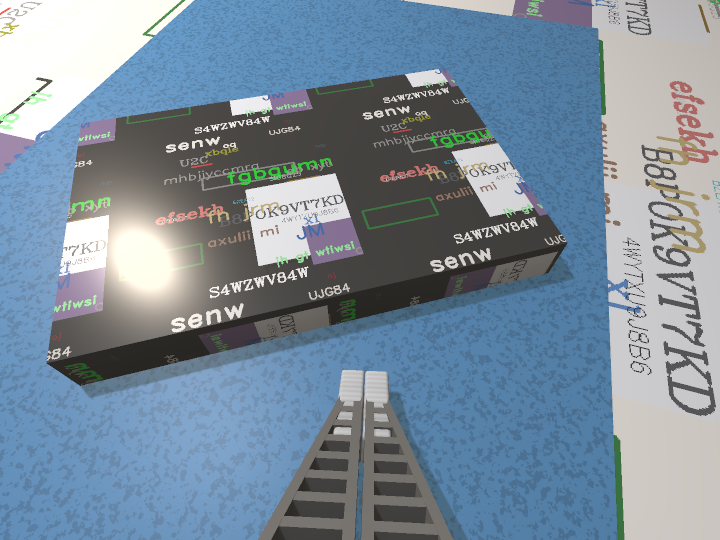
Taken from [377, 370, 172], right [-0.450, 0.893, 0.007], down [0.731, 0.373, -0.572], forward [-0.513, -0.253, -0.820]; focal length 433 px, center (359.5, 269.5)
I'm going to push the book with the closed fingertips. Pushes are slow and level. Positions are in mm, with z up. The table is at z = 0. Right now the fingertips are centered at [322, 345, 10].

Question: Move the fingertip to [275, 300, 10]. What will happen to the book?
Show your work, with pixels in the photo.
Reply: The push goes from [364, 382] to [322, 252].
In the photo, it goes mostly up.
The center of mass is at [300, 193].
The push's line passes through the center of mass.
Pushing up, through the center of mass, slides it with almost no turn.
Answer: It slides along with almost no turn.

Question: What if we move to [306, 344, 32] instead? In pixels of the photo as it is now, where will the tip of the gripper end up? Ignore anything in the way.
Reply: [381, 319]

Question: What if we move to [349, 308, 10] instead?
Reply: [243, 400]

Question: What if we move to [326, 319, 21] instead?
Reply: [296, 350]

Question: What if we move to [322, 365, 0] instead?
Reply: [407, 411]
